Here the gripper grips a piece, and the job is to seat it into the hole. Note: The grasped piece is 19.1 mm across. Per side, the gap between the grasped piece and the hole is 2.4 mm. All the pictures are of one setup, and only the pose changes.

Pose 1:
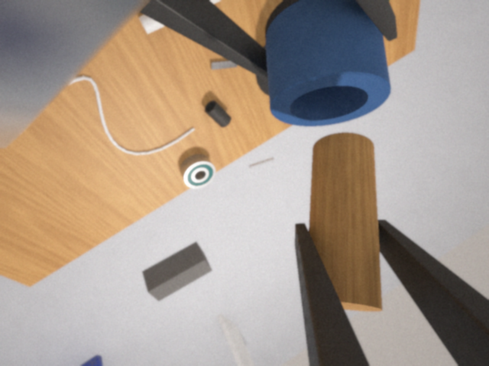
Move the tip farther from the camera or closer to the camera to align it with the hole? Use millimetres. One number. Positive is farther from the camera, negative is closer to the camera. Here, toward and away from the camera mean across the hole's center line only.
-7

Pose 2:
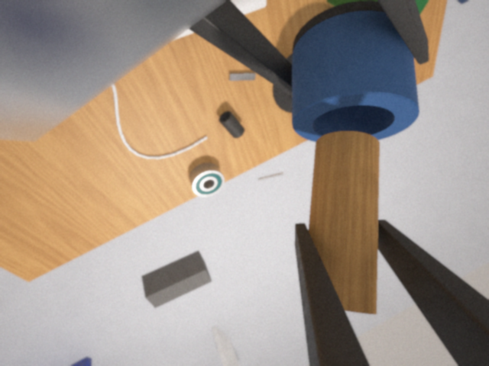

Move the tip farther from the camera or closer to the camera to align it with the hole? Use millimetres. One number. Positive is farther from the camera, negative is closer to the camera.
-3

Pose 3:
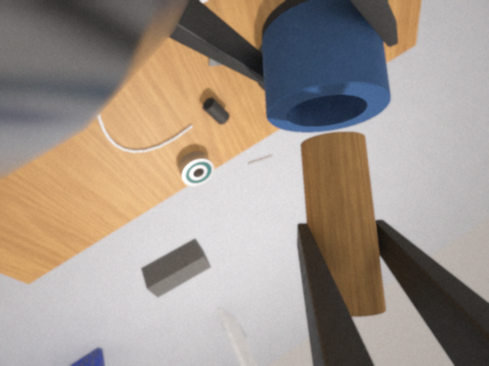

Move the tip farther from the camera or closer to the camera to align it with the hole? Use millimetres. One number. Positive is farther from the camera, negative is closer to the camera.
-2

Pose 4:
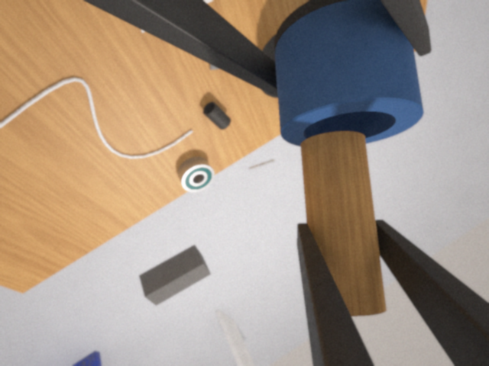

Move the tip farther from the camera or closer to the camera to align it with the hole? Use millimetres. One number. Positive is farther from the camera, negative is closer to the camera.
-10

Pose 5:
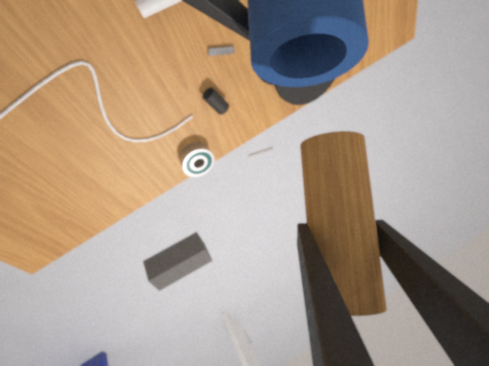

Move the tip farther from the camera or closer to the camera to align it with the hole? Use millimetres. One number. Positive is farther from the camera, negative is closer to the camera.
-3

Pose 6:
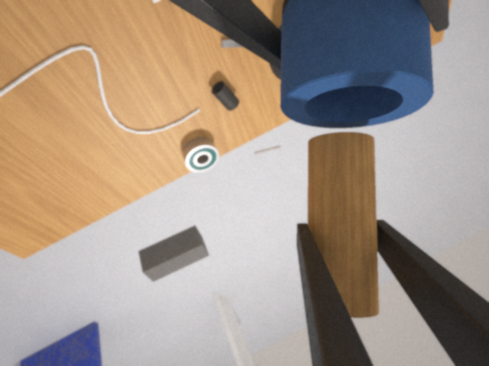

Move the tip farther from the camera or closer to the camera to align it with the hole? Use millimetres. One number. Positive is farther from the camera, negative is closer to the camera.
-14
